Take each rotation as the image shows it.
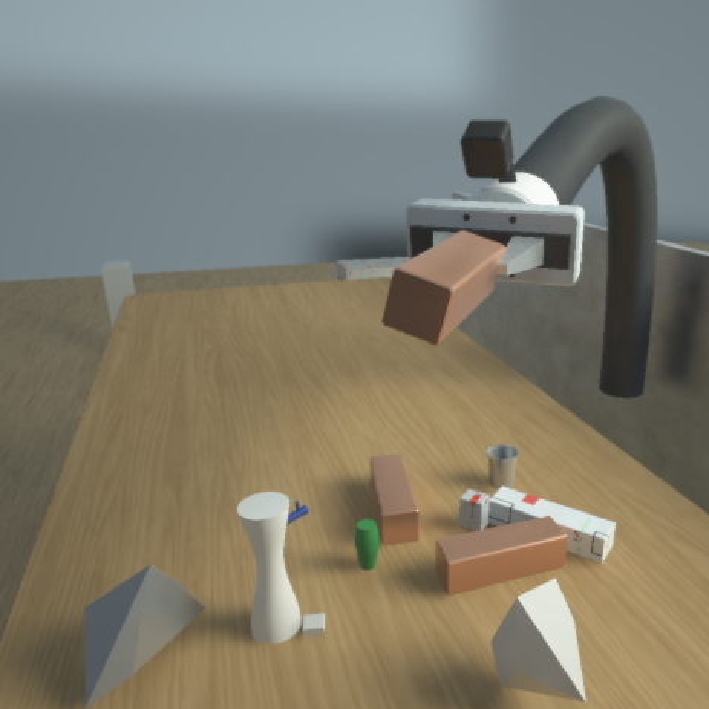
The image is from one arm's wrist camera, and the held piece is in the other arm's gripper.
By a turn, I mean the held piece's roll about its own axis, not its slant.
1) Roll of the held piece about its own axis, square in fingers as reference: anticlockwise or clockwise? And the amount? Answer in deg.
16° clockwise
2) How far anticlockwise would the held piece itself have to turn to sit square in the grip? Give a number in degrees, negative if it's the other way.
16
